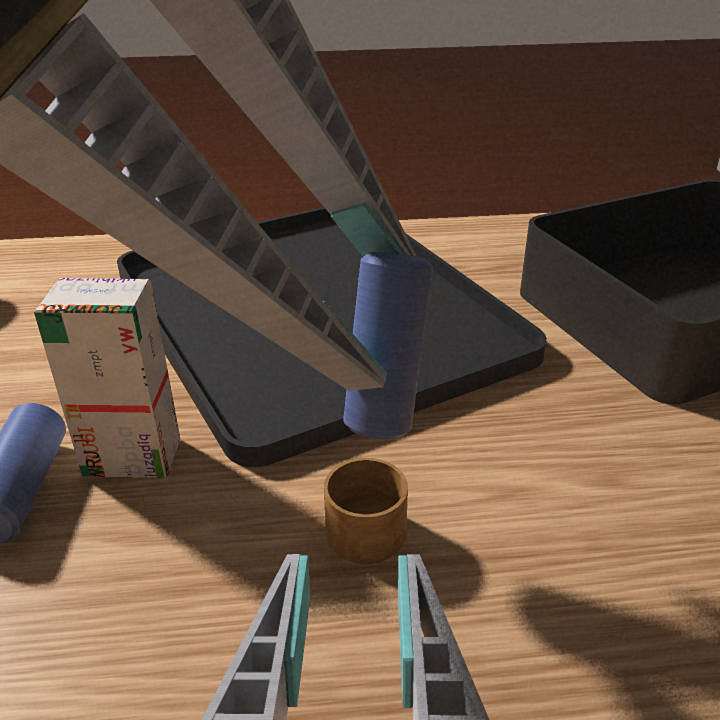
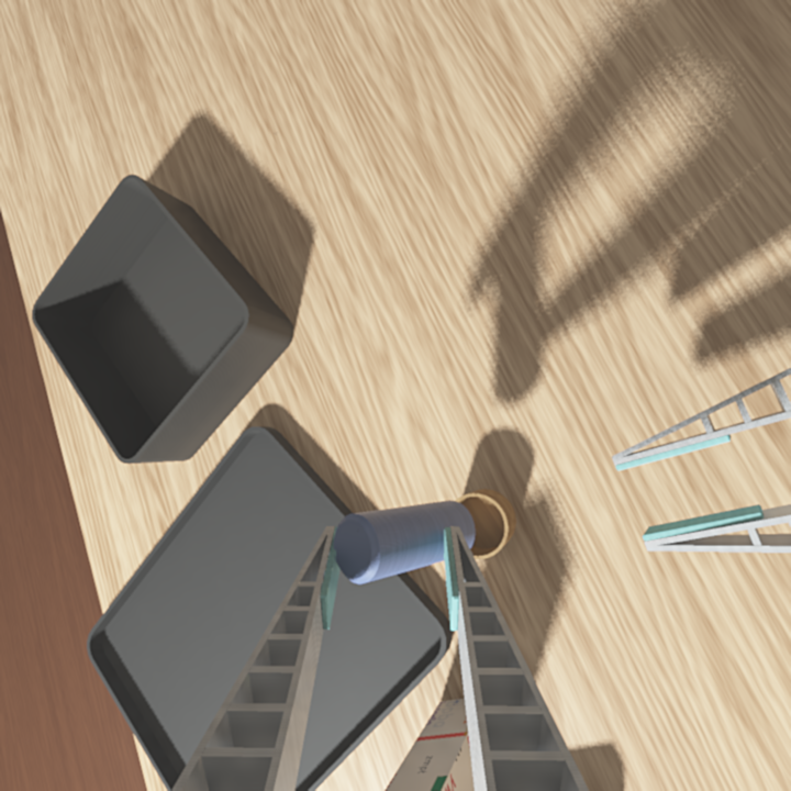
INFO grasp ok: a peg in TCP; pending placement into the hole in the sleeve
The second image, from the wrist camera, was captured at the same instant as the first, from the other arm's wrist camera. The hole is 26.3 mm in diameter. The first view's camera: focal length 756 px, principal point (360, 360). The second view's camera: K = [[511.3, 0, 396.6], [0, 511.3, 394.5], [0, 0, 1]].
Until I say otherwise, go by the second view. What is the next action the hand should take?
Swing the peg's tail end 21° right, pivoting on its tip. Move the peg 2.9 mm right and 2.9 mm down in the image. Then slide it straight in.

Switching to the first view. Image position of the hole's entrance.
(365, 486)

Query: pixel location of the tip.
(376, 428)

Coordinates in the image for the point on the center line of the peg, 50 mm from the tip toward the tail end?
(395, 277)

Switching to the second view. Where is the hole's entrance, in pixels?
(475, 526)

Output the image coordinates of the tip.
(454, 527)

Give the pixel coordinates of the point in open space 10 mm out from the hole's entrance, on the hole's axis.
(470, 529)

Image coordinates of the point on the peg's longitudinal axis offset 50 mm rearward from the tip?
(366, 546)

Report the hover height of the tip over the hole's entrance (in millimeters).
23.9 mm

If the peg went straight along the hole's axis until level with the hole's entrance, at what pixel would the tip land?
(469, 519)

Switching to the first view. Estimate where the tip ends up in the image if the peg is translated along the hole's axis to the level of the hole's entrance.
(376, 482)

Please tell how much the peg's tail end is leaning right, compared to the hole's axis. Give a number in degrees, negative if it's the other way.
+6

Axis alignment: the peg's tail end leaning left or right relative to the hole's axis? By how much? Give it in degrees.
right, 6°
